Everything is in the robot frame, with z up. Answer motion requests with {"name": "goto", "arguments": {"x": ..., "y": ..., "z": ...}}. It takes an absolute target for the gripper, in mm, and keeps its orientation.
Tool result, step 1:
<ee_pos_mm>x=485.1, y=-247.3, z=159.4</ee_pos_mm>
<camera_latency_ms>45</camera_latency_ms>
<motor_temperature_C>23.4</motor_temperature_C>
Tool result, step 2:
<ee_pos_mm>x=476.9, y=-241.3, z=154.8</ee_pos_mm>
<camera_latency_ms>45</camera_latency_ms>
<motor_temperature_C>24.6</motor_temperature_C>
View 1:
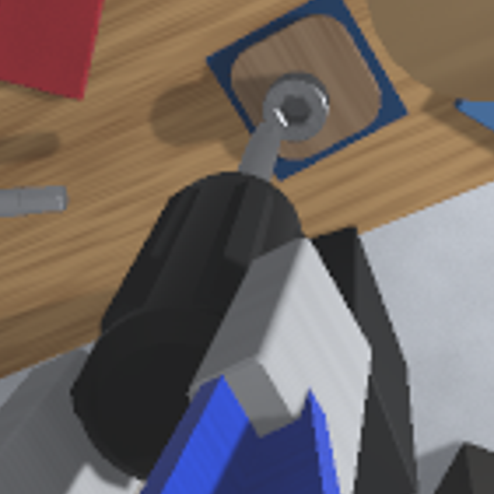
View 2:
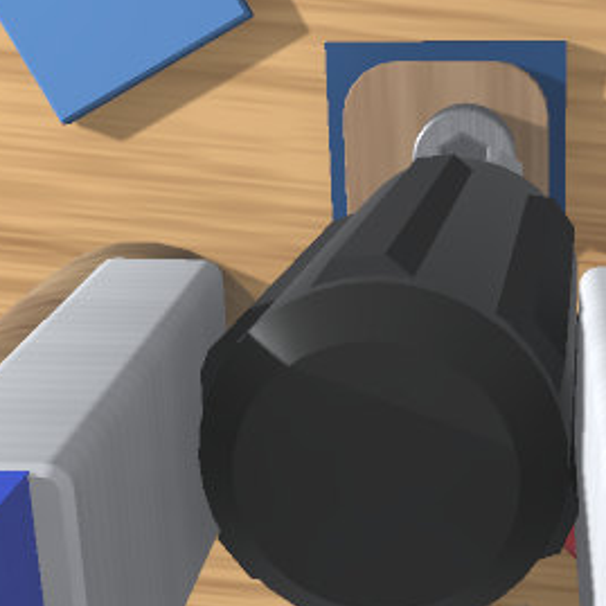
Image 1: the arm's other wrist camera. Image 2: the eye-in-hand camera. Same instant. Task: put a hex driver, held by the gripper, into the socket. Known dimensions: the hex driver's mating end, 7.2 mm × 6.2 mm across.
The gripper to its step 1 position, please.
{"name": "goto", "arguments": {"x": 485.1, "y": -247.3, "z": 159.4}}
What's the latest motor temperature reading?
24.6 C
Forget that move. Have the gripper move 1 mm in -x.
{"name": "goto", "arguments": {"x": 475.9, "y": -241.3, "z": 154.8}}
